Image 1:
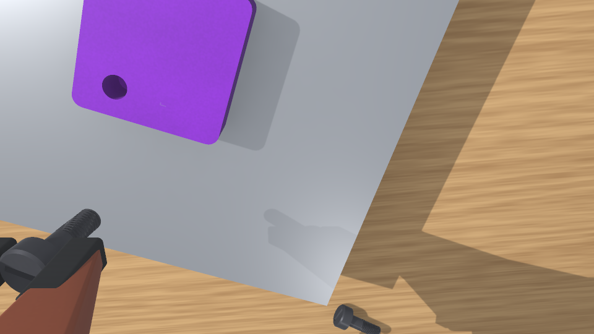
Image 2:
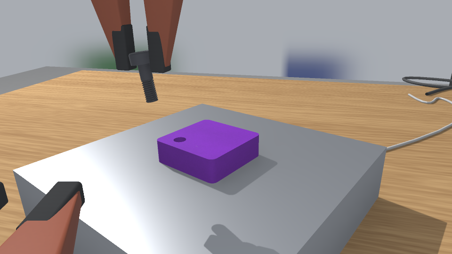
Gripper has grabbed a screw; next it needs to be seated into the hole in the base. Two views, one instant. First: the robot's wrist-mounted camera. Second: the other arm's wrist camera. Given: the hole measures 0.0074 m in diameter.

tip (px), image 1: [90, 218]
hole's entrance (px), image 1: [114, 87]
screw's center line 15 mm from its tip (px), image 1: [50, 251]
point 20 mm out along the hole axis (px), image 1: [83, 103]
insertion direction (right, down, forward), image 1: [0.00, -0.38, 0.93]
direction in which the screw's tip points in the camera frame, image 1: [0.15, -0.38, 0.91]
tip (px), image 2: [152, 101]
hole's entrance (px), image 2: [179, 139]
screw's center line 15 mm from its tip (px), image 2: [145, 70]
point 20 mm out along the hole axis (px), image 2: [177, 107]
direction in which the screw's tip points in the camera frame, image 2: [0.16, 0.94, 0.31]
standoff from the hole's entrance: 31 mm
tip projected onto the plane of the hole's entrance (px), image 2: [158, 159]
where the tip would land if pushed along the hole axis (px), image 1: [134, 170]

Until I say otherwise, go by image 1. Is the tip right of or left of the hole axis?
right

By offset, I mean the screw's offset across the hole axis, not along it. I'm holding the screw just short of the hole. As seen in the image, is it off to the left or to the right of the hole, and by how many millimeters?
To the right, 2 mm

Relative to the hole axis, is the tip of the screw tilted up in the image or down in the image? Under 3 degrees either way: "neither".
neither

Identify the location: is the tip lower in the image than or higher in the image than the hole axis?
lower

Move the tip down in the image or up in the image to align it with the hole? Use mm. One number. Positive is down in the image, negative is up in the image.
-27

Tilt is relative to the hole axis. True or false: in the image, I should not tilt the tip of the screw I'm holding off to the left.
False

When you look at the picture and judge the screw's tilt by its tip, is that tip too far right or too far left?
The tip is too far right.

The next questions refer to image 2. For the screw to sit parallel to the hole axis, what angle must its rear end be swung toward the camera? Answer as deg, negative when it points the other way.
4

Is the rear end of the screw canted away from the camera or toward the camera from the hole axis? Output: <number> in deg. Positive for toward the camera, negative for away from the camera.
-4
